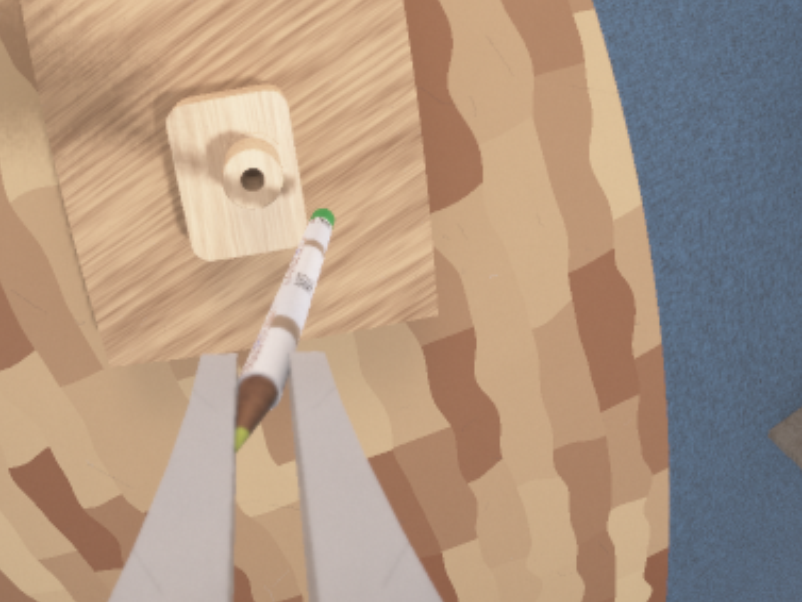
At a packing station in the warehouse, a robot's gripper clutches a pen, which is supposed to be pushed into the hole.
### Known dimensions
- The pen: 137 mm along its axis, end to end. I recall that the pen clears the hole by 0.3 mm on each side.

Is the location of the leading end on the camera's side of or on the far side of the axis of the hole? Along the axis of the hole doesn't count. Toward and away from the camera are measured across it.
far side
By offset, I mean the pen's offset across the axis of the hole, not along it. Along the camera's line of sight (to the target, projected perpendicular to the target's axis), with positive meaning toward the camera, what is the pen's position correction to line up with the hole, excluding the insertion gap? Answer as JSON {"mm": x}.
{"mm": 16.4}
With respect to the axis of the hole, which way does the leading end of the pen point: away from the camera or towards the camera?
away
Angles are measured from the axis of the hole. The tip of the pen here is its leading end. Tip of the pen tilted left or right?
Right
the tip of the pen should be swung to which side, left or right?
left
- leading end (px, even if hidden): x=323, y=218
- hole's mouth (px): x=252, y=179
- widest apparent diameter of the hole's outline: 25 px
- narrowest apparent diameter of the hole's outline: 24 px
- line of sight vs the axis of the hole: 14.4°
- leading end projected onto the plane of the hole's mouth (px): x=320, y=210
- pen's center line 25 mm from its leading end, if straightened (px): x=332, y=243
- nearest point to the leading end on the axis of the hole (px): x=252, y=186
